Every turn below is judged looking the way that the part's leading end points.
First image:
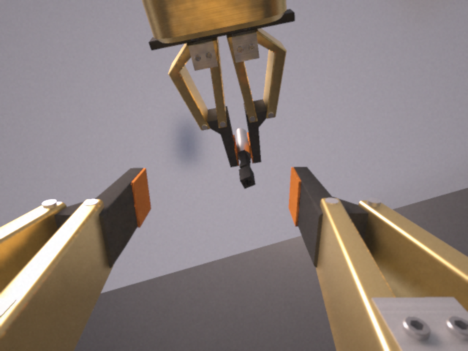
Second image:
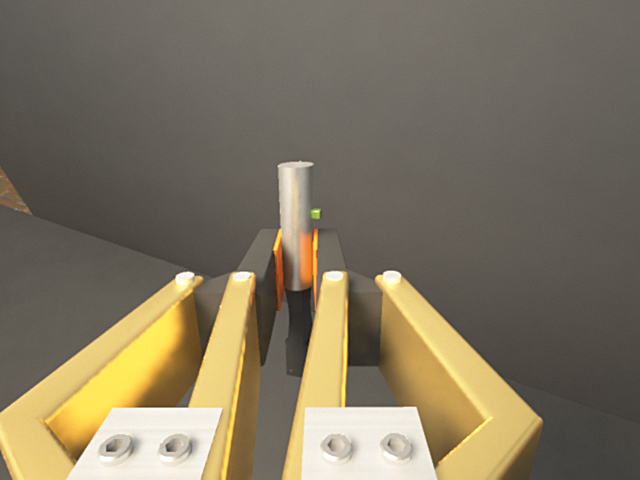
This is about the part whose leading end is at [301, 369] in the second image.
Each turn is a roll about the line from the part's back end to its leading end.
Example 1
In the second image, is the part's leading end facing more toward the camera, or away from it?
Away
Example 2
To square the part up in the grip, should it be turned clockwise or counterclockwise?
Counterclockwise
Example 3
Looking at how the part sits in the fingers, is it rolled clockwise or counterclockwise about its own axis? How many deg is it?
Clockwise, 16°
